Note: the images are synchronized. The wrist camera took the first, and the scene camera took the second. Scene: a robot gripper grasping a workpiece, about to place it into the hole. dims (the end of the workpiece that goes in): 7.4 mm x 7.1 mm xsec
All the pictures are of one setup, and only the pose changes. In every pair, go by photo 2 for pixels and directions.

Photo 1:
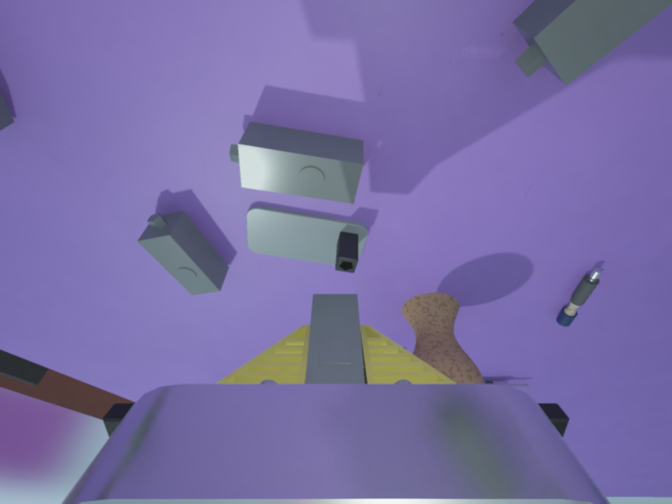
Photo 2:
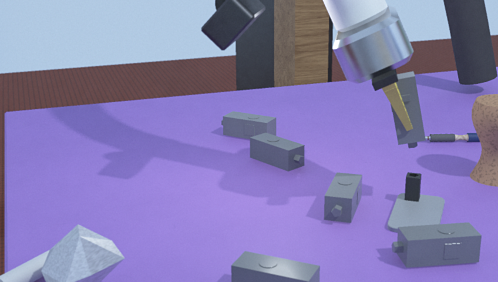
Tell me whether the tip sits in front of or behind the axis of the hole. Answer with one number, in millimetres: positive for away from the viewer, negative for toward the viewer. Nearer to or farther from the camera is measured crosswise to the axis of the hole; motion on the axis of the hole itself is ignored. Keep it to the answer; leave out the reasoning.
-5
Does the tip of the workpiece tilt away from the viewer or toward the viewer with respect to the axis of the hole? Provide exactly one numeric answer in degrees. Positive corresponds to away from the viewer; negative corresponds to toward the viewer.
-2
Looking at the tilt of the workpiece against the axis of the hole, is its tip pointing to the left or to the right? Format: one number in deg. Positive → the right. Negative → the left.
13

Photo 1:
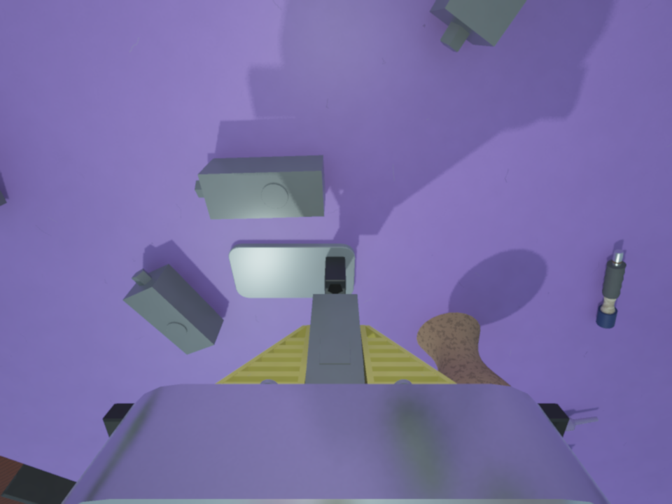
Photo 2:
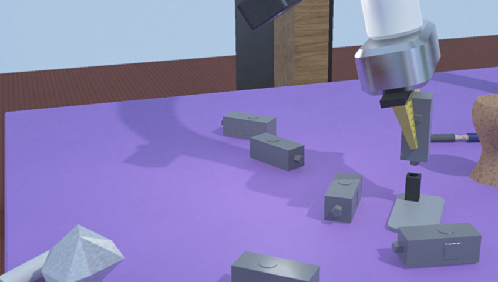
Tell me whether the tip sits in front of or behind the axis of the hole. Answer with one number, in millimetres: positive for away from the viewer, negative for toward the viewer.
0
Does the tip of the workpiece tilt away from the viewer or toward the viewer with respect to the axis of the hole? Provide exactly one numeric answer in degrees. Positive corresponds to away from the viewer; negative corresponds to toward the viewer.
0
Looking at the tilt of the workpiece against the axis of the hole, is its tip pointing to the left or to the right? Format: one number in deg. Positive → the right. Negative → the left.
0

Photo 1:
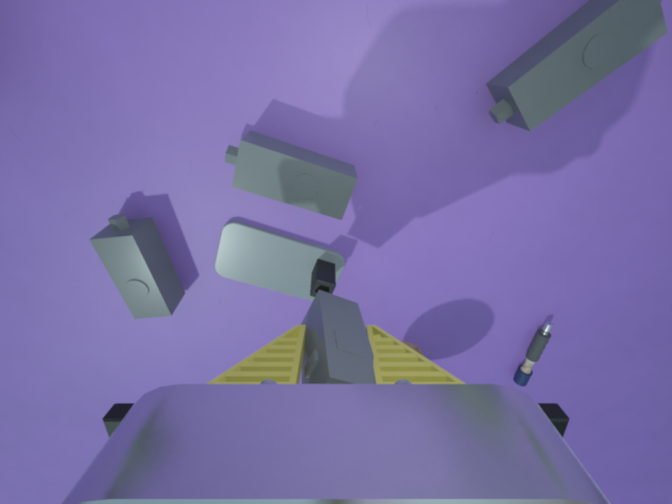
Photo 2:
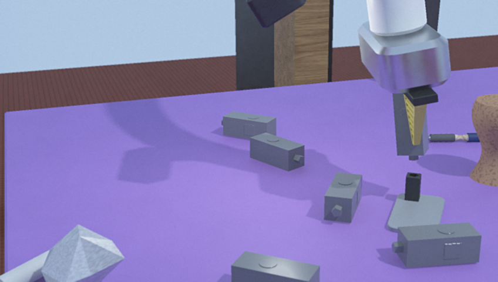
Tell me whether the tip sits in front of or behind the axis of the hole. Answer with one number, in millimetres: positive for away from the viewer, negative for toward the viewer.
2
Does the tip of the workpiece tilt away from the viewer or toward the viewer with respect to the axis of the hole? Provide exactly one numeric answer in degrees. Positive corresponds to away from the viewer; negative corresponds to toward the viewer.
-3
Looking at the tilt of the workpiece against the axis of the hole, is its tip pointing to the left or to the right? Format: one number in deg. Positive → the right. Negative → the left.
7

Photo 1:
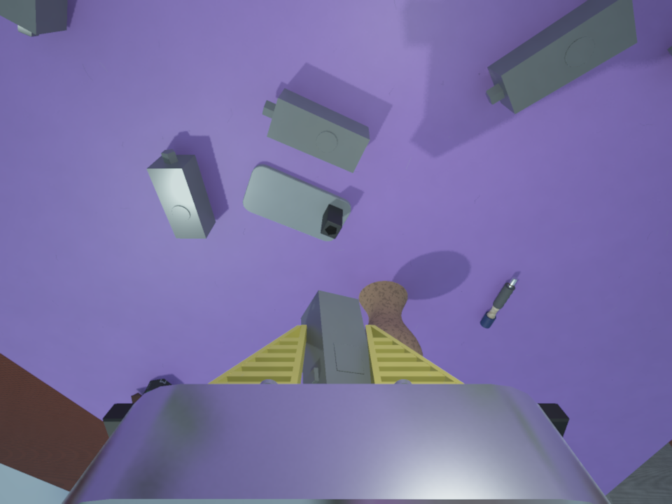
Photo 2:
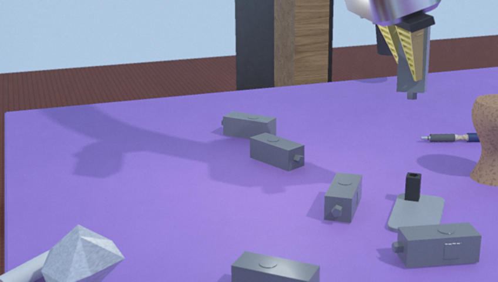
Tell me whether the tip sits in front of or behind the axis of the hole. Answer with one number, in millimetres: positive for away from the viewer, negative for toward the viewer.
0
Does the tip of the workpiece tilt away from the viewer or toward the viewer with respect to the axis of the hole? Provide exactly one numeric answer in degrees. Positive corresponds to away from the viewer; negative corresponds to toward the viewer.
-9
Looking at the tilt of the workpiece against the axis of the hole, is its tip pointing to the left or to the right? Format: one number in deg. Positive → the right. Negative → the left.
0
